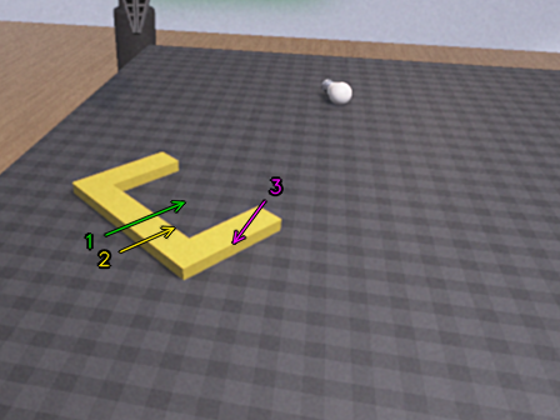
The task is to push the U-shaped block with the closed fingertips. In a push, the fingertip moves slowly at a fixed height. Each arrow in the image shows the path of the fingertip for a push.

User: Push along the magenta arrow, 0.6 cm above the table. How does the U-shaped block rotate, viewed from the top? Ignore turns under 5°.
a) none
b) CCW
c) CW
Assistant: c

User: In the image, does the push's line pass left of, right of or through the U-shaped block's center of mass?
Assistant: Right of it

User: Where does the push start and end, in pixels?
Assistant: From (264, 201) to (234, 242)
